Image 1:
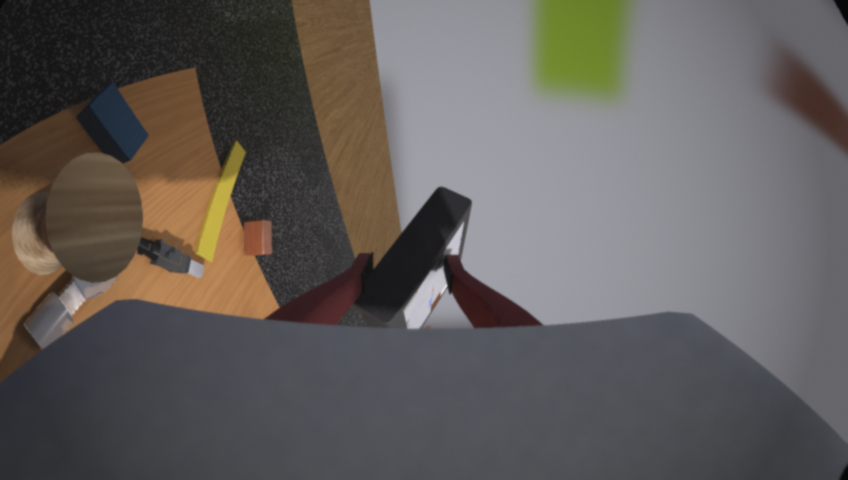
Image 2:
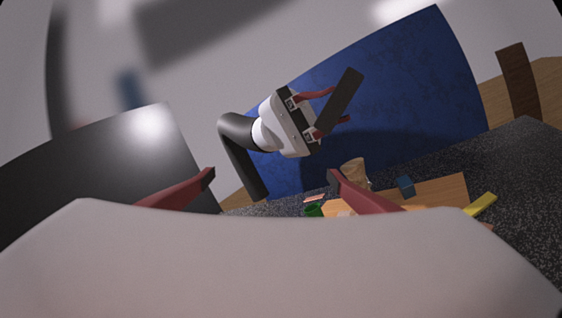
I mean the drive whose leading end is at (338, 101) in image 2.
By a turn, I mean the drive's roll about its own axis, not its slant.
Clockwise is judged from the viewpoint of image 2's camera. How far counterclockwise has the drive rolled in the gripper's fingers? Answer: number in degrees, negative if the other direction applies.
32
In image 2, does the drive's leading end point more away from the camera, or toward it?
Toward
